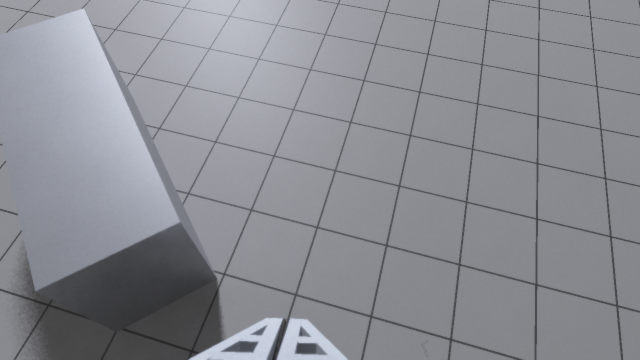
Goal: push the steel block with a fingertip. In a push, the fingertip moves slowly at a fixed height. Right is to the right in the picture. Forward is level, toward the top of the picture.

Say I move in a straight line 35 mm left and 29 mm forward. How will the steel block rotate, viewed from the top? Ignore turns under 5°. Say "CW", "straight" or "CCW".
straight
